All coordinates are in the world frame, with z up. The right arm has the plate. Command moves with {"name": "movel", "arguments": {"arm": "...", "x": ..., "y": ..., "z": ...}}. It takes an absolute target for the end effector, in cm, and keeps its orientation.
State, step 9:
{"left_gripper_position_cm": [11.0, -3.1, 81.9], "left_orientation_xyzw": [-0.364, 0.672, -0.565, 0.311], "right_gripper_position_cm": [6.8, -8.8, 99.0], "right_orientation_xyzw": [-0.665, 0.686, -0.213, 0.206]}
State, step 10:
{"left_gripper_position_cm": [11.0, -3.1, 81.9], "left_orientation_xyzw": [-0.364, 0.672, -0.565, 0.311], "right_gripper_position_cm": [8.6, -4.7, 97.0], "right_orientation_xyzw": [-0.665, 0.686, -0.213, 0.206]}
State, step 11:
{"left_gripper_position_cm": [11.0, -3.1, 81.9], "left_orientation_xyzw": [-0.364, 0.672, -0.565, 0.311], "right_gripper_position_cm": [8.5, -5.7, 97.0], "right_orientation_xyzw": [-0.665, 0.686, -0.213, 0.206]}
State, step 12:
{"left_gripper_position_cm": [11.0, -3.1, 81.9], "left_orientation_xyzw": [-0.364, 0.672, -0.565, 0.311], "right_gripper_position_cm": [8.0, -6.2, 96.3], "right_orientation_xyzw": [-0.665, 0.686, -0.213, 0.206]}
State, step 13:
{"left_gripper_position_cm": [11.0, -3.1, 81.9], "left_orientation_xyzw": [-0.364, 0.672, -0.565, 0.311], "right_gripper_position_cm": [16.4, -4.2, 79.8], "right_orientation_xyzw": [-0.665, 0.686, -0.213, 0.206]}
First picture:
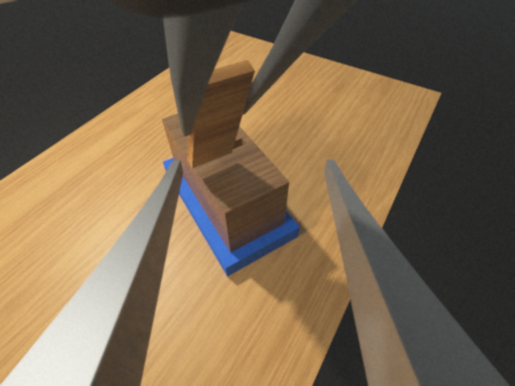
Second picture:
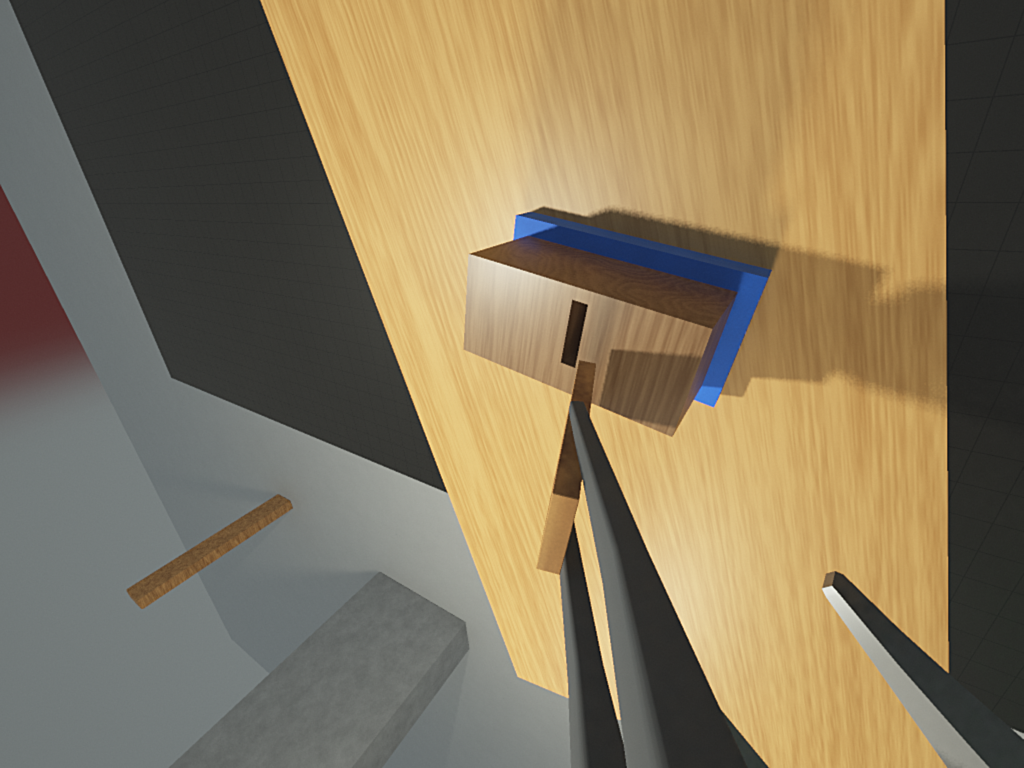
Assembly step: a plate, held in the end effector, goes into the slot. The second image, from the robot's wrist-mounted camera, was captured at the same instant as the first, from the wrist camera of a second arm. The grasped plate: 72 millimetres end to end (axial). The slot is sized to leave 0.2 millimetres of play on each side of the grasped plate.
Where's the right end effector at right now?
[16.4, -4.2, 79.8]
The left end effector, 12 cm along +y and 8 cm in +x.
{"name": "movel", "arguments": {"arm": "left", "x": 19.0, "y": 8.9, "z": 81.9}}
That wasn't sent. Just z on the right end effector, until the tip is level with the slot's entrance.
{"name": "movel", "arguments": {"arm": "right", "x": 16.4, "y": -4.2, "z": 78.8}}
